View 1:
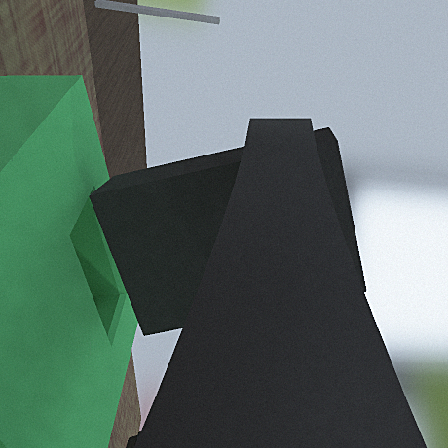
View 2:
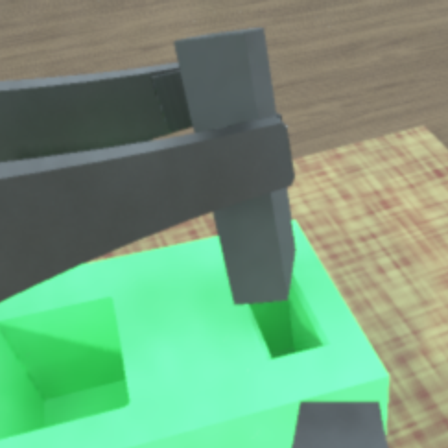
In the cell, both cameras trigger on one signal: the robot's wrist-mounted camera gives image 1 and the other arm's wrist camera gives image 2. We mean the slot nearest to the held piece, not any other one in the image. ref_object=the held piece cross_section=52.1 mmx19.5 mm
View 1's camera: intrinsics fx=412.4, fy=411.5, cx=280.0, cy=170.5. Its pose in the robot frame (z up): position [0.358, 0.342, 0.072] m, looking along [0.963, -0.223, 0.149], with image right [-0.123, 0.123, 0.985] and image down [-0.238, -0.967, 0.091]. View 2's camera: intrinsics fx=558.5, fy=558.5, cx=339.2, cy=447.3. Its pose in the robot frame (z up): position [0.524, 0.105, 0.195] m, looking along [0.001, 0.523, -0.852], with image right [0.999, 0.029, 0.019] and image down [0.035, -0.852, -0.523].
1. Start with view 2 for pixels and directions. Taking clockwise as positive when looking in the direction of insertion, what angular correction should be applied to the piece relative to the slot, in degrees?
-18.6°
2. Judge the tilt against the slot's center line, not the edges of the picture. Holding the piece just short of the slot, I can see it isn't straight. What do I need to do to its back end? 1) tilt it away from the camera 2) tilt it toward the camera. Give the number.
2
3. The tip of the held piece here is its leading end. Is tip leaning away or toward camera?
toward
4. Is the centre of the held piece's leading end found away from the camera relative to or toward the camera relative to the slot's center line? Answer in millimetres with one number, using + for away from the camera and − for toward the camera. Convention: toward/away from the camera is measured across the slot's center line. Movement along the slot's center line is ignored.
7
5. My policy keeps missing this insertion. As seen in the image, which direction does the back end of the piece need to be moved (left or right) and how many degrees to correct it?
Right, 2.0 degrees
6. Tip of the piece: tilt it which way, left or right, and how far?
2.0° to the left
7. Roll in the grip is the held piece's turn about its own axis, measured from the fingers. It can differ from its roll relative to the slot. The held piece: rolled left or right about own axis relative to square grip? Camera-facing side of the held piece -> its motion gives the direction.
Left
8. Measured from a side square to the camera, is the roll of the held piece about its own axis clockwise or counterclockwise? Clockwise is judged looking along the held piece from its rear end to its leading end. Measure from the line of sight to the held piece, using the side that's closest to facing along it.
Clockwise
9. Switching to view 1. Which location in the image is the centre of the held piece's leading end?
(127, 255)
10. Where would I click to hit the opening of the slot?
(103, 269)
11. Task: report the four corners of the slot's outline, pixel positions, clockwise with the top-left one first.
(94, 193), (124, 294), (111, 339), (73, 235)
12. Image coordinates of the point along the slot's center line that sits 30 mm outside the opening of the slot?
(189, 266)
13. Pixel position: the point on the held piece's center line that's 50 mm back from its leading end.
(269, 224)
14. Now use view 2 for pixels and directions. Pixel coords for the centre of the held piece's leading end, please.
(268, 275)
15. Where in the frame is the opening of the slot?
(278, 307)
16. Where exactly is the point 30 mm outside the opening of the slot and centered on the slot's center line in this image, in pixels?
(268, 238)
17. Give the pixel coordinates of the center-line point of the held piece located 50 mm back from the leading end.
(241, 131)
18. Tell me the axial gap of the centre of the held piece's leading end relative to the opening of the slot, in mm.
10 mm
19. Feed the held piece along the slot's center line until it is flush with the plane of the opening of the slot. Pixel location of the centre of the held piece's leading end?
(271, 297)
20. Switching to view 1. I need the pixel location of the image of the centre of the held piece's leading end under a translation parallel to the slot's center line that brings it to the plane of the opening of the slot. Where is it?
(97, 256)
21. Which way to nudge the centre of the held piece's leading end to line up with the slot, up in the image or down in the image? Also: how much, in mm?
Down, 5 mm
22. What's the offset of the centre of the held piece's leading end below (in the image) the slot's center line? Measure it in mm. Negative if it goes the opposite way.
-5
